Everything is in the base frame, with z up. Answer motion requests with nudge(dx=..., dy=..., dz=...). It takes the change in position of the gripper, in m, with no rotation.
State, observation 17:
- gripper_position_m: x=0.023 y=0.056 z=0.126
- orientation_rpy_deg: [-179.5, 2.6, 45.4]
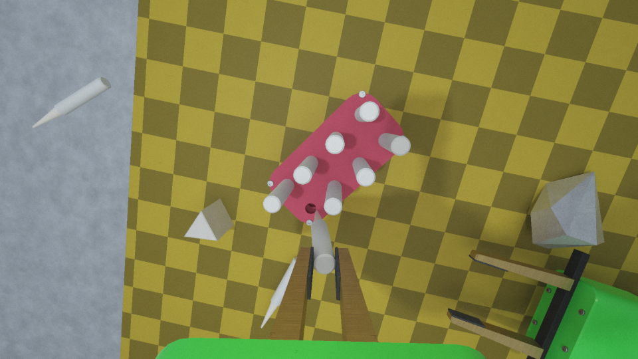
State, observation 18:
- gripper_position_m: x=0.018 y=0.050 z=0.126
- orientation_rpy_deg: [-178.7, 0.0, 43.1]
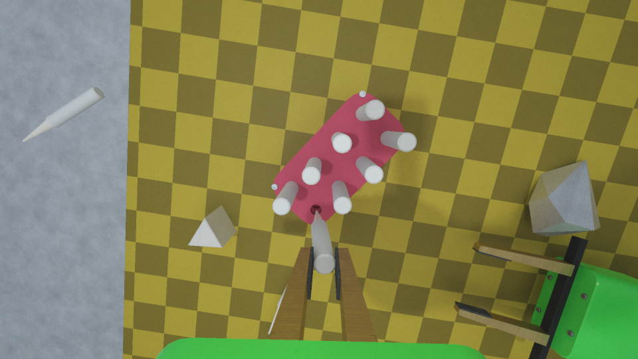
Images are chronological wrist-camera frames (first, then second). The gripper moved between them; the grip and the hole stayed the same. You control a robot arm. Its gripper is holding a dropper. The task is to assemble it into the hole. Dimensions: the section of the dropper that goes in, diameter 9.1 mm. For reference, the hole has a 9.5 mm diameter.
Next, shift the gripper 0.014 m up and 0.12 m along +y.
nudge(dx=0.000, dy=0.120, dz=0.014)

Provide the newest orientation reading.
[-178.7, 0.0, 43.1]
